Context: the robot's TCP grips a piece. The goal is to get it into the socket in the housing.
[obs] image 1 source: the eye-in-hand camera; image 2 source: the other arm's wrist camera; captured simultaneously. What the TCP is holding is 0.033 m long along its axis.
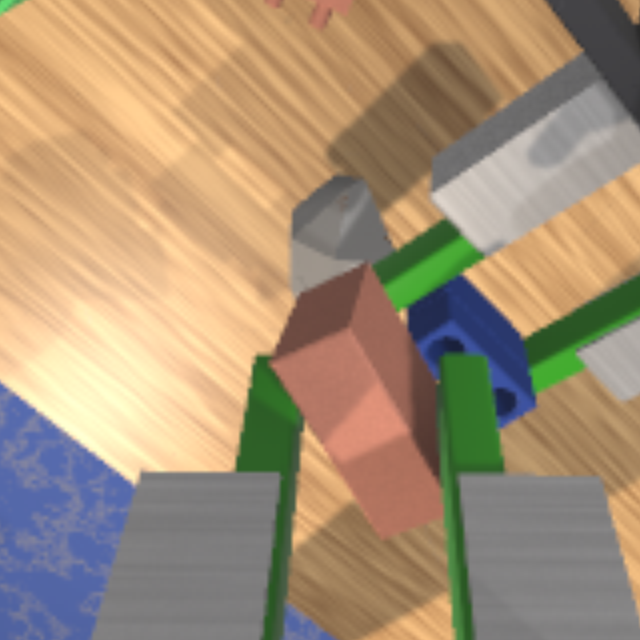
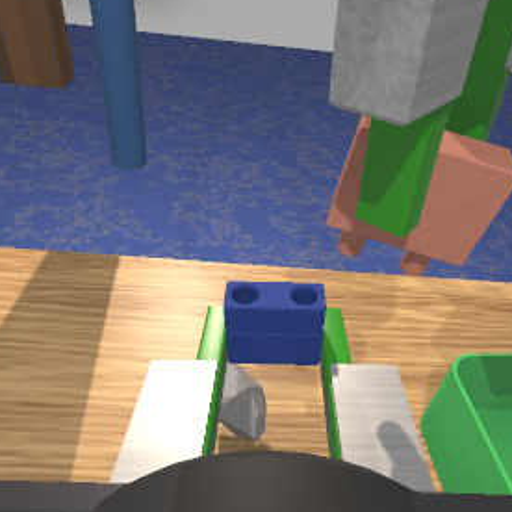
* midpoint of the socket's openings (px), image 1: [473, 379]
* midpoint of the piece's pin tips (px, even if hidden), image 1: [387, 334]
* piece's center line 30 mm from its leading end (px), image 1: [368, 430]
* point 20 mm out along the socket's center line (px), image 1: [483, 452]
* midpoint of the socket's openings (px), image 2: [274, 294]
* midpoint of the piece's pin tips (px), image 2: [378, 260]
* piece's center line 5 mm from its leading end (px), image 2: [386, 244]
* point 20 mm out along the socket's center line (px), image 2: [276, 233]
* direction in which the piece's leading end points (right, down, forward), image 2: [-0.20, 0.71, 0.67]
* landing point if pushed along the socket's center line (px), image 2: [370, 297]
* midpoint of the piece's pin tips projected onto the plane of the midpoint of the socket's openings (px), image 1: [386, 292]
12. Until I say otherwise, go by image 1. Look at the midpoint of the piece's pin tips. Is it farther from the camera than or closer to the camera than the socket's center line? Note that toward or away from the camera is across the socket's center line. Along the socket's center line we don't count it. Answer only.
closer
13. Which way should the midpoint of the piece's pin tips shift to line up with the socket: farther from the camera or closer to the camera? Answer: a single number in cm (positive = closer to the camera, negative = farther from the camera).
-2.16
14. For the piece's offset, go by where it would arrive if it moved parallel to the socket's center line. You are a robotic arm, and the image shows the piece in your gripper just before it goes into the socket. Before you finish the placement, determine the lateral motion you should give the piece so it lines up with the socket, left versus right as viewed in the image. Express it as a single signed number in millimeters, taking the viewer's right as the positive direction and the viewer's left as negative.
+14.7 mm
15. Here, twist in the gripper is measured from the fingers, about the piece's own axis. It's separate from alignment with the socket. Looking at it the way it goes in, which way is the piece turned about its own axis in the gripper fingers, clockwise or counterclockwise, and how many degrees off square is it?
29° counterclockwise
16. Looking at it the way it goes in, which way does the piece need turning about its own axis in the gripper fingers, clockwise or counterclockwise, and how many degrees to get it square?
29° clockwise
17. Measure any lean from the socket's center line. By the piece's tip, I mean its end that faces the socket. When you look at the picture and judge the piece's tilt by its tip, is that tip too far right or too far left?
The tip is too far right.
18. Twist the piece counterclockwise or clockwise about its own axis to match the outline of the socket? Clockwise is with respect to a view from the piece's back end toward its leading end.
counterclockwise
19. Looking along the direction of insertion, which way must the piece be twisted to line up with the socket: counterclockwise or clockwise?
counterclockwise
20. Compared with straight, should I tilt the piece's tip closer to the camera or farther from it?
Closer to the camera.
